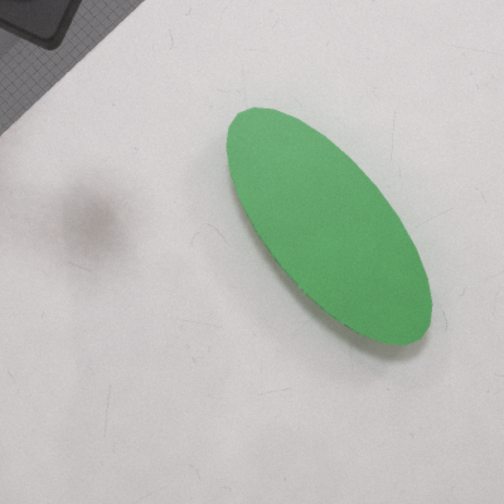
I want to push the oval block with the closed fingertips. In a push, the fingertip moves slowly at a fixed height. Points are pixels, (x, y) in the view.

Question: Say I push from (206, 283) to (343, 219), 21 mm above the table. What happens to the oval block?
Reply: It slides along with almost no turn.

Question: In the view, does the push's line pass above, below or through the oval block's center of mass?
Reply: Through it

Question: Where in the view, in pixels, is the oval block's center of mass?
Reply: (327, 227)

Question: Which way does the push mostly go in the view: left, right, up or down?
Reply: right
